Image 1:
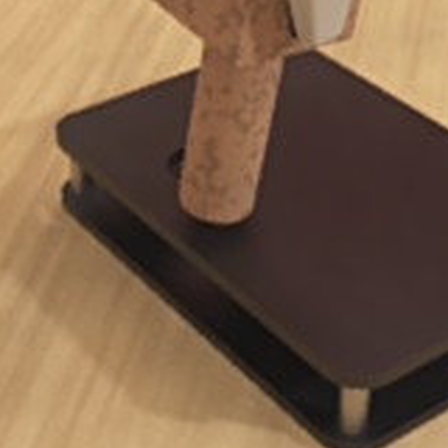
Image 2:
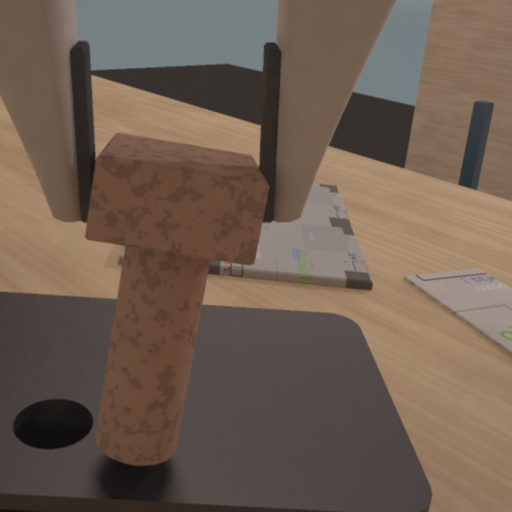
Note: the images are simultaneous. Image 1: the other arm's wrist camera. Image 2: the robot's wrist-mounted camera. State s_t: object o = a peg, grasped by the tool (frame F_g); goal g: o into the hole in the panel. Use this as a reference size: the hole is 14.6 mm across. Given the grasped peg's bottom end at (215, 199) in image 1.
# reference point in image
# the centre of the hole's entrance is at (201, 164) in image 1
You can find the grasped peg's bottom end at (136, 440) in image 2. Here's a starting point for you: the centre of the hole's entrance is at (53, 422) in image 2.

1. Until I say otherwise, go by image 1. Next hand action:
Tilt the peg's top 8° left, pivoting on its tip. Shift the peg 3 mm left and 18 mm farther from the camera. Then slide it straight in.
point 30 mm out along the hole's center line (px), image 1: (201, 30)
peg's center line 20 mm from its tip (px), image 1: (232, 110)
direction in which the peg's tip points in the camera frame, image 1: [-0.14, 0.76, 0.63]
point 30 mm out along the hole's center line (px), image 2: (56, 275)
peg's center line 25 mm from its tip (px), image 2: (159, 305)
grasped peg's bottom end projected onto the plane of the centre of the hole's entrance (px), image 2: (135, 457)
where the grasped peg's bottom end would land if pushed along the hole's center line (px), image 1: (215, 215)
